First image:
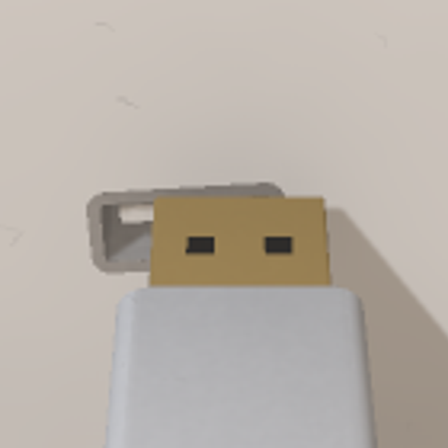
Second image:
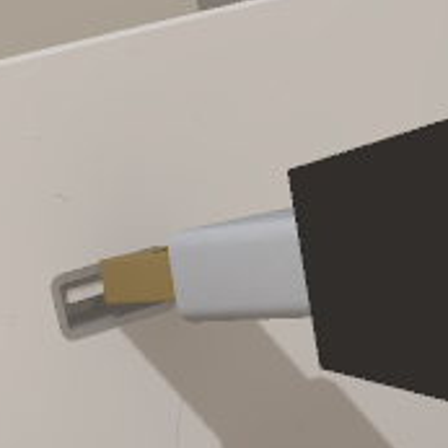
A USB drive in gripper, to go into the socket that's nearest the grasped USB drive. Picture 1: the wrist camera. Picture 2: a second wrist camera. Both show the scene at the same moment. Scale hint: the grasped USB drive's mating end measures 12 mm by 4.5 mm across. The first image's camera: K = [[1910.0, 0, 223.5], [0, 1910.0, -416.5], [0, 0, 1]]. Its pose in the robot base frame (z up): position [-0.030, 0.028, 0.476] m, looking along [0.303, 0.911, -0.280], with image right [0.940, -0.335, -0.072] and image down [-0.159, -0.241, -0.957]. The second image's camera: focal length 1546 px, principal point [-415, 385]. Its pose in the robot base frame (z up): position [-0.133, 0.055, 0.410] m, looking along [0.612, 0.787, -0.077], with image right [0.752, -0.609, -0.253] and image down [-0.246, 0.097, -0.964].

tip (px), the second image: [150, 271]
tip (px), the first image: [239, 222]
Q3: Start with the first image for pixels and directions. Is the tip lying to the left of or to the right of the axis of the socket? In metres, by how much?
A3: right, 0.0037 m
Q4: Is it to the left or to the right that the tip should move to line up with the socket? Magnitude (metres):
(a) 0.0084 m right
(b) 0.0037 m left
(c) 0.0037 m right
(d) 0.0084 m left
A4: b
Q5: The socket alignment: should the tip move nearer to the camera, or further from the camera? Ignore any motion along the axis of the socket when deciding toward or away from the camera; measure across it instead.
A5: further
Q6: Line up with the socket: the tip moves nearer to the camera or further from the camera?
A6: further
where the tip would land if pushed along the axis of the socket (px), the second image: [142, 272]
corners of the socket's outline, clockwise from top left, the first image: [99, 204], [271, 194], [275, 251], [105, 261]
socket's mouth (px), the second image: [114, 293]
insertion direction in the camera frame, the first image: [0.00, -0.28, 0.96]
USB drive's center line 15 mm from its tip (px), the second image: [262, 262]
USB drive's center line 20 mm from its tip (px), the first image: [240, 426]
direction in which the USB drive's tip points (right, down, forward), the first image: [0.00, -0.30, 0.95]
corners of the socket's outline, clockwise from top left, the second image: [58, 284], [158, 254], [169, 301], [69, 332]
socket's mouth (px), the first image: [187, 228]
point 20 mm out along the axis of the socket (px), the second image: [262, 278]
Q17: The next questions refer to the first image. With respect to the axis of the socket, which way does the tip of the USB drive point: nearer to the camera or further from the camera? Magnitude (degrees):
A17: nearer, 1 degree
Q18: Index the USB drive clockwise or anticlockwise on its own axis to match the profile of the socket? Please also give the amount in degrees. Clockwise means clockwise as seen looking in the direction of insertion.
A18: anticlockwise, 4 degrees
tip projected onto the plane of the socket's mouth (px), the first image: [239, 211]
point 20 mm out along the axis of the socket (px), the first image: [180, 424]
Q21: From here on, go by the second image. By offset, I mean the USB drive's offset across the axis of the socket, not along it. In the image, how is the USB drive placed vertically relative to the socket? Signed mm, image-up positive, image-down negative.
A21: +1.7 mm
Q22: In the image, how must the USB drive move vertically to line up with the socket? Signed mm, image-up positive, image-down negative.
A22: -1.7 mm
